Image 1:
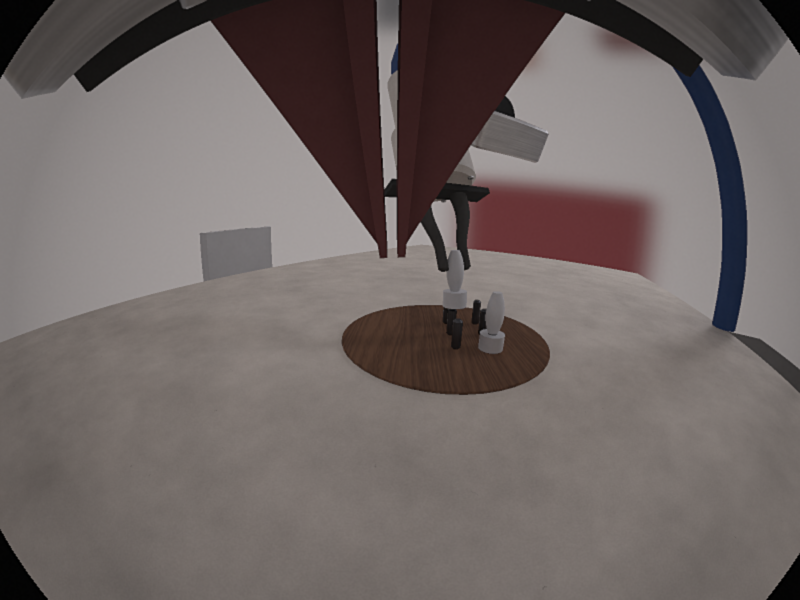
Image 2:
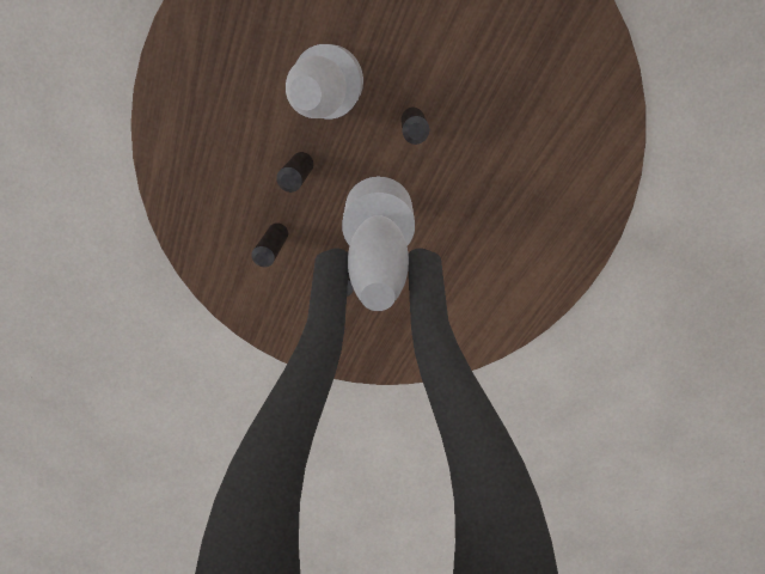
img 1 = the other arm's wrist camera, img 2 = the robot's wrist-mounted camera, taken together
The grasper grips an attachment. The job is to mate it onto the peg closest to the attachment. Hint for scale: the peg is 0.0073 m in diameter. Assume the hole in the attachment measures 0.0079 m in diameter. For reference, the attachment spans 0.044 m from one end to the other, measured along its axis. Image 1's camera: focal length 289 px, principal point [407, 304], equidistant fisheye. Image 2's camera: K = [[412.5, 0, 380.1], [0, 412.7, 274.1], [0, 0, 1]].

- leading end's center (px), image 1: [454, 306]
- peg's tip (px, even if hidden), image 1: [452, 308]
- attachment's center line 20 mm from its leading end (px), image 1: [455, 281]
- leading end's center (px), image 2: [378, 208]
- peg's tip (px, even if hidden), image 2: [375, 218]
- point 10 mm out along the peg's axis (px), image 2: [374, 231]
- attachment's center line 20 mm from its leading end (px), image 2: [378, 241]
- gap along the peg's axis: 3.0 mm
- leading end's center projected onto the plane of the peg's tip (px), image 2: [379, 205]
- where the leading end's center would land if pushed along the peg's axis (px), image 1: [454, 309]
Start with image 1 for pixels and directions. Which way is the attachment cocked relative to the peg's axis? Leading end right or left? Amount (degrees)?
3° right
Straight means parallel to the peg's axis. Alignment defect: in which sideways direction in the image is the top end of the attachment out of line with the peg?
Left
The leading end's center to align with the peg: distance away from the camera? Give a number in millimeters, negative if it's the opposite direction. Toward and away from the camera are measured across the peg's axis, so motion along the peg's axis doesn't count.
+4.1
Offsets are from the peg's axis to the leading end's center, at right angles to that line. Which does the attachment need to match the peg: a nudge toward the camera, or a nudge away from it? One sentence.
It needs a nudge away from the camera.
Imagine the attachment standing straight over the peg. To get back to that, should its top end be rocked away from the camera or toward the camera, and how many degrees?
Toward the camera, 2 degrees.
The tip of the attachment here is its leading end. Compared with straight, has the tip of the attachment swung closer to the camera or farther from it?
closer
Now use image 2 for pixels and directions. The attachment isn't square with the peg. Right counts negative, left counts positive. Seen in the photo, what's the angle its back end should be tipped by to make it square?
2°
